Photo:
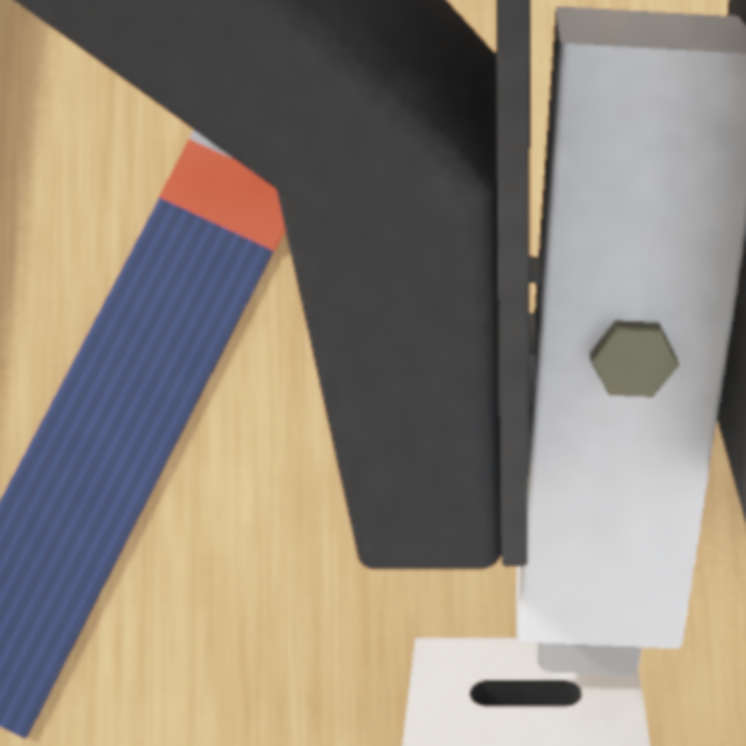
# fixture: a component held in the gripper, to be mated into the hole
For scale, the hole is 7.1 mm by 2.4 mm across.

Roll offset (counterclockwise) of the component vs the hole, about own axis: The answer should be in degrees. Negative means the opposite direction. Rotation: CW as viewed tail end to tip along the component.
0
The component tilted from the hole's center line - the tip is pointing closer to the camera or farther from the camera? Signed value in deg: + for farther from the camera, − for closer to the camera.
+1
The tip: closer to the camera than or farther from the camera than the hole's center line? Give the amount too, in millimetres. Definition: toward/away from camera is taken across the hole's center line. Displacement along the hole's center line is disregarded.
farther, 0.2 mm
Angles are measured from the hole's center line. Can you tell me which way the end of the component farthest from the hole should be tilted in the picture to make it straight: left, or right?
Left
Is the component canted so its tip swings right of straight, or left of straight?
Left
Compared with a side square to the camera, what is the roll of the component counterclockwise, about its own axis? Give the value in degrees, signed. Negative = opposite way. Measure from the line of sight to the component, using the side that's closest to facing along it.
+8
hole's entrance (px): [525, 693]
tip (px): [587, 664]
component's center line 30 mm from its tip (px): [637, 208]
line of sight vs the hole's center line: 47°
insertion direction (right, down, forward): [0.00, 0.92, 0.40]
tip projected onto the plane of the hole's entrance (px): [586, 692]
